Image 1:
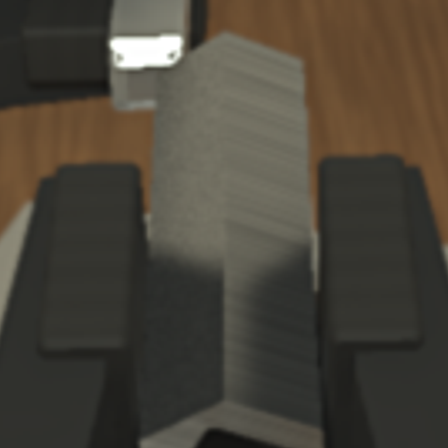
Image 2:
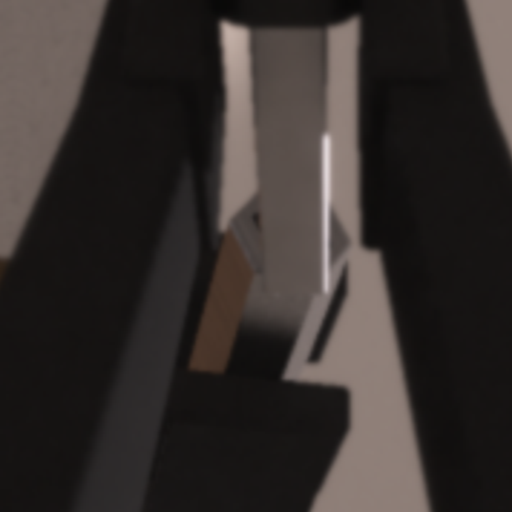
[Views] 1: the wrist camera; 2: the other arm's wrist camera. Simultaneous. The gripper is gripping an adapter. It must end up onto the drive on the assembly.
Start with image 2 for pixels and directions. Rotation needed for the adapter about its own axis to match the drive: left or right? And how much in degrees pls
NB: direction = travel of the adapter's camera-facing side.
Left, 26 deg
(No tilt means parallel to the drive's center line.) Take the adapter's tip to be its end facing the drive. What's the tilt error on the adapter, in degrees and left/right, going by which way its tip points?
12° right
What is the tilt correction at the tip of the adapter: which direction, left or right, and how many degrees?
Left, 12°
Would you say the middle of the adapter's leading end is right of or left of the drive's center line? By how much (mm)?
Left, 0.3 mm
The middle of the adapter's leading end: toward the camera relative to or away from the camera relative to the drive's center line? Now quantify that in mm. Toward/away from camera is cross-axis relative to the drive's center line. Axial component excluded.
Away, 7.1 mm
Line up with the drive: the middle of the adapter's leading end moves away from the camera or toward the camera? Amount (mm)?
Toward, 7.1 mm
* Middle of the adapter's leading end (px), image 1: (233, 97)
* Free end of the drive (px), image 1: (147, 82)
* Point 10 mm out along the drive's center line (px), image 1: (143, 139)
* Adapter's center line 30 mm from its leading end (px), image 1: (234, 366)
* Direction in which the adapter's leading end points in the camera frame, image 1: [0.00, -0.73, 0.68]
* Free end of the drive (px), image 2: (295, 275)
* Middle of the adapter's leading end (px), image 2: (291, 231)
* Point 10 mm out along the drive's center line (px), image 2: (296, 326)
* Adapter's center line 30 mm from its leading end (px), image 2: (245, 369)
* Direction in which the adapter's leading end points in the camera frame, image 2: [0.20, -0.63, -0.75]
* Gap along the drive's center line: 2.2 mm
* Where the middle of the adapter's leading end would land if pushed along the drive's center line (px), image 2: (290, 219)
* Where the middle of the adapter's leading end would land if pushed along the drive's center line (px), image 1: (233, 85)
